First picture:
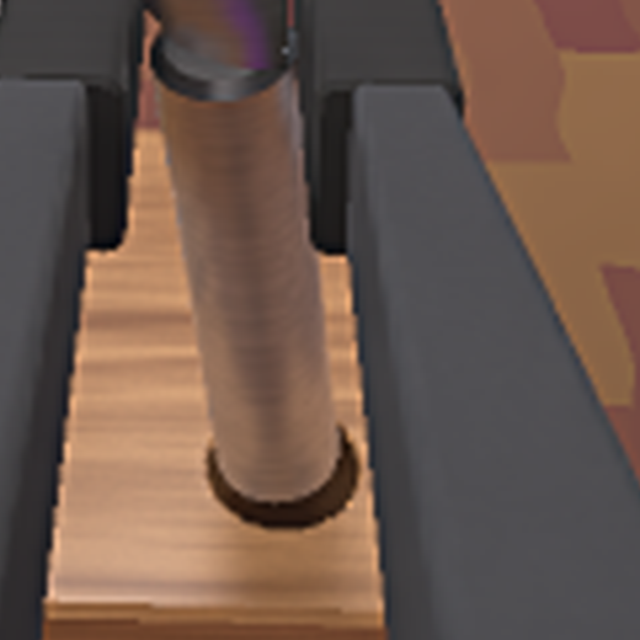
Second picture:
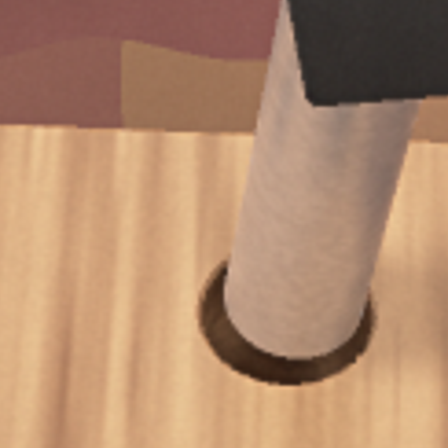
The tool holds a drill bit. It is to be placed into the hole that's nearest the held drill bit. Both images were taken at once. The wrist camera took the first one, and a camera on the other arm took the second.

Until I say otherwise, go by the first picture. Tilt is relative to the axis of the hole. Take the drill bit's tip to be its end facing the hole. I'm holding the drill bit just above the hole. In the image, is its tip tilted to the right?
Yes
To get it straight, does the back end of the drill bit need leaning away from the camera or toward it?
Away from the camera
